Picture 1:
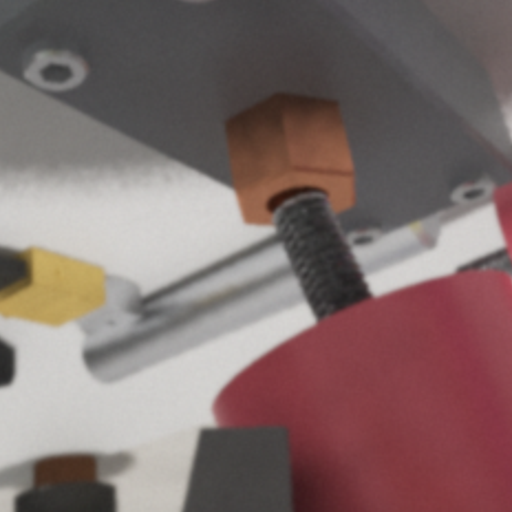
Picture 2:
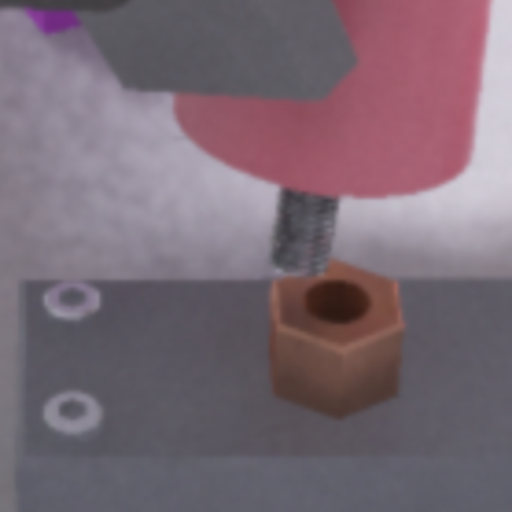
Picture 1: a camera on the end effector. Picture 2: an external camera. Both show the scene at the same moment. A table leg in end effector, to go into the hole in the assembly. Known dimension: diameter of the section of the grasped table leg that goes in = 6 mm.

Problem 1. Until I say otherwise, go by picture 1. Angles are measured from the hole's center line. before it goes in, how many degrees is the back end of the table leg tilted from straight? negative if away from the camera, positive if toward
-2°

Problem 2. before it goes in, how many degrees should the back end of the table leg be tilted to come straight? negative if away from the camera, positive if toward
+2°

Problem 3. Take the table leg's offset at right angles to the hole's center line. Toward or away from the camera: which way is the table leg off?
Toward the camera

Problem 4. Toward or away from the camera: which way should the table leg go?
Away from the camera

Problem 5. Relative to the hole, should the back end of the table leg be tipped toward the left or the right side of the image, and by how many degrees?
Toward the left side, 13 degrees

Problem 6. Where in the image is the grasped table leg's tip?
(299,208)

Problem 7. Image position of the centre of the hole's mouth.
(297,201)

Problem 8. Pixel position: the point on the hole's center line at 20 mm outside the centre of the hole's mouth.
(333,398)

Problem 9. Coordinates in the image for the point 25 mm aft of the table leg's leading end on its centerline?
(416,467)

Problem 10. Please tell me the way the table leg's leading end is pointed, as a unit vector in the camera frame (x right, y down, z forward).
[-0.35, -0.80, 0.49]

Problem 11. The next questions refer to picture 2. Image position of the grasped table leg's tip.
(297,263)

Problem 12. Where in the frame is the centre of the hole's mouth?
(337,301)

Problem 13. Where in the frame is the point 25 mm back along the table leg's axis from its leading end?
(339,28)

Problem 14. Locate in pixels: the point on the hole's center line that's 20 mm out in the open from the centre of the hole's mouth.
(346,135)

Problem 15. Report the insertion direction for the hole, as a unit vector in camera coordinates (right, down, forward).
[0.05, 0.81, 0.59]

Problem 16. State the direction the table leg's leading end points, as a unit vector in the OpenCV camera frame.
[-0.09, 0.89, 0.44]

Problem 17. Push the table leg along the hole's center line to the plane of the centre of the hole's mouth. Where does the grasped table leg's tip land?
(296,286)

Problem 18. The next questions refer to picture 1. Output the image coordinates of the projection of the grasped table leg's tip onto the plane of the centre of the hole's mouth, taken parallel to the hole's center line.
(294,181)
